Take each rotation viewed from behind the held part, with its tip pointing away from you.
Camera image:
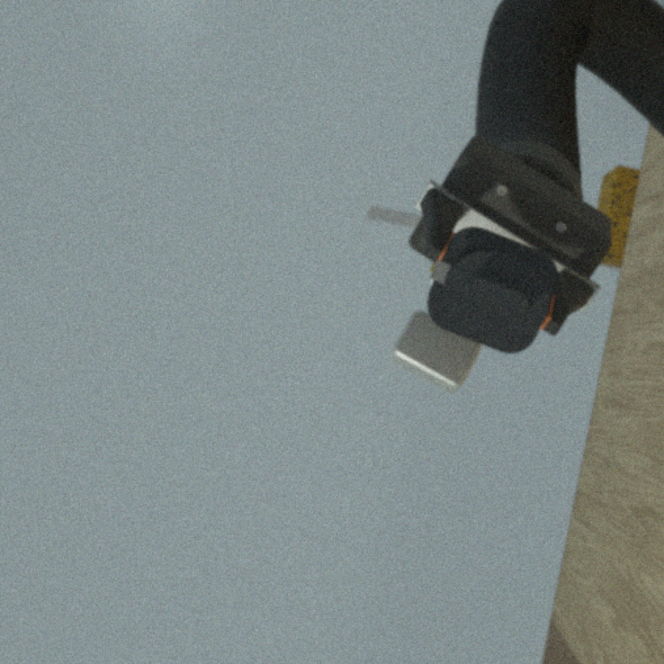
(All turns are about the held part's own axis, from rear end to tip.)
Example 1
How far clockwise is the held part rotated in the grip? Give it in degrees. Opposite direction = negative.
10
